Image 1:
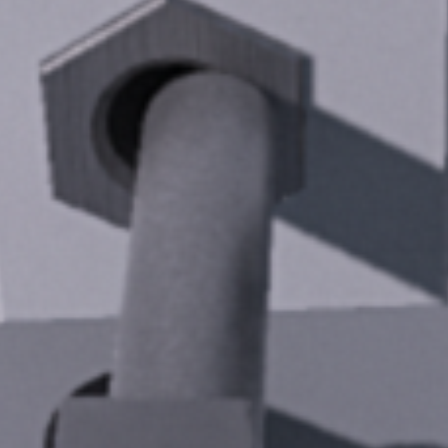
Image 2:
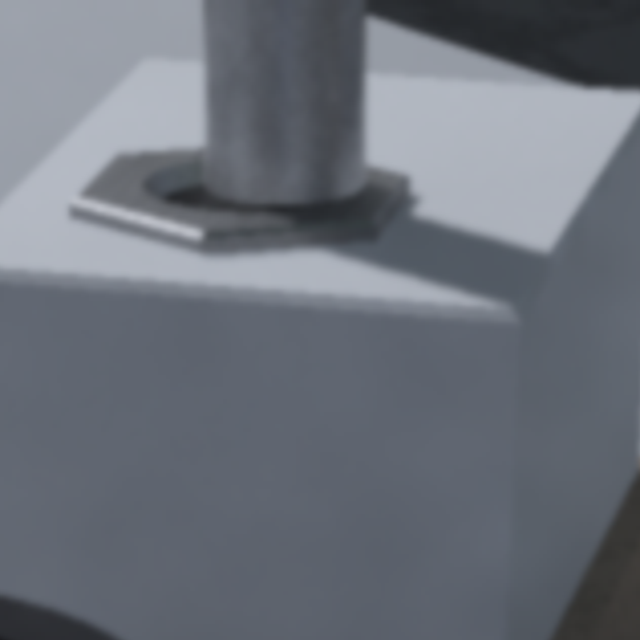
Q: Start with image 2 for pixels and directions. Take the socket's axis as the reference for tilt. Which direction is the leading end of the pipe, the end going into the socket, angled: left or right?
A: right
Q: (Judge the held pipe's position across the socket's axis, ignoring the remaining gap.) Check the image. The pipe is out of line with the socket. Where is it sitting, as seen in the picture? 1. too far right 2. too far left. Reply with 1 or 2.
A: 1
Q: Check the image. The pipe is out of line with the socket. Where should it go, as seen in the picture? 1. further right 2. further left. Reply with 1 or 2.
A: 2
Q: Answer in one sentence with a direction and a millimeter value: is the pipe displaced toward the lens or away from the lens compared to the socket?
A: It is displaced 0.6 mm toward the lens.
